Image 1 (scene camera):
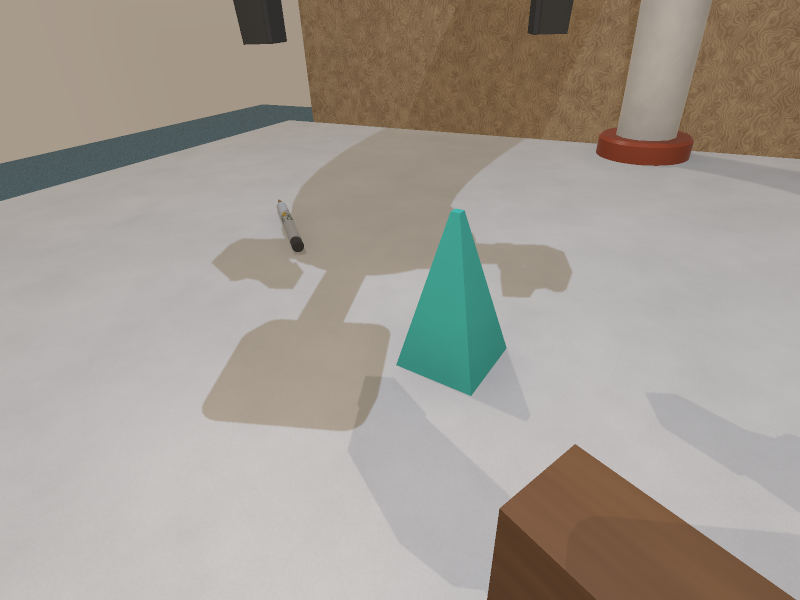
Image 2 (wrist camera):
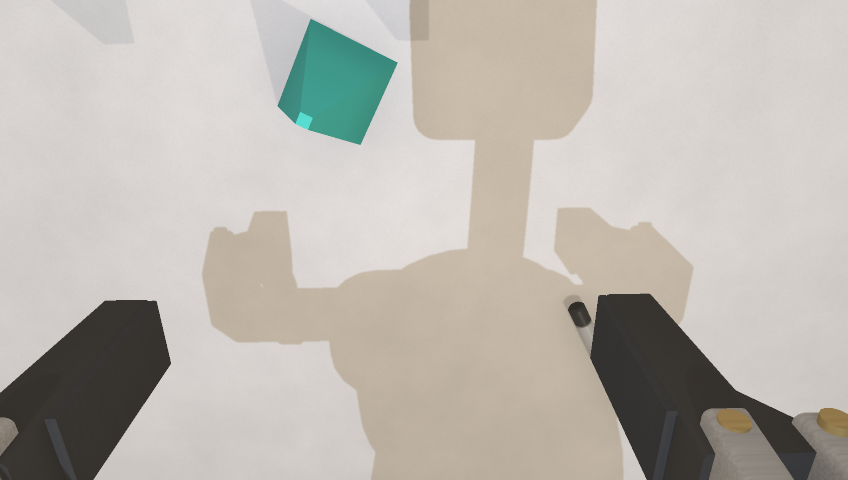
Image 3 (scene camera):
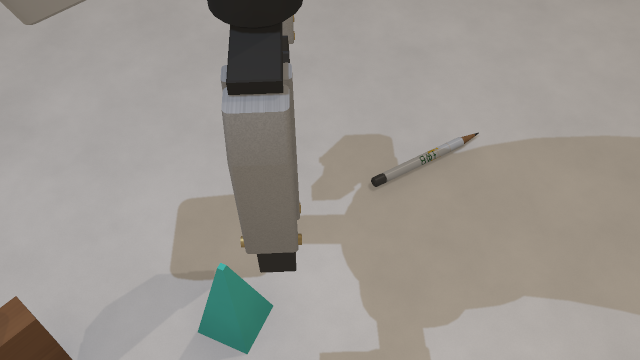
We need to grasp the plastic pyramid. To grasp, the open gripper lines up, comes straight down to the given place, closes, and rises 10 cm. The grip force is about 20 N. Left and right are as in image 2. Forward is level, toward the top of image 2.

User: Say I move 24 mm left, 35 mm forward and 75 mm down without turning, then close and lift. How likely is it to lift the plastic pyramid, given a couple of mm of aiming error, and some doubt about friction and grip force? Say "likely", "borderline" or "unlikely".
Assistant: likely

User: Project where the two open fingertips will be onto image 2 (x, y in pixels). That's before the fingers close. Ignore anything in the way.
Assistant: (167, 111) and (466, 108)

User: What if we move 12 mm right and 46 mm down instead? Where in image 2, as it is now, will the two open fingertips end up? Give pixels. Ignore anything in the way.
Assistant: (269, 246) and (589, 242)

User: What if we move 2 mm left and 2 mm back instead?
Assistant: (159, 339) and (585, 333)

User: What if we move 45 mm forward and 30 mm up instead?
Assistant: (17, 184) and (692, 176)

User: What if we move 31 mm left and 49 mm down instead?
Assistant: (129, 242) and (446, 239)
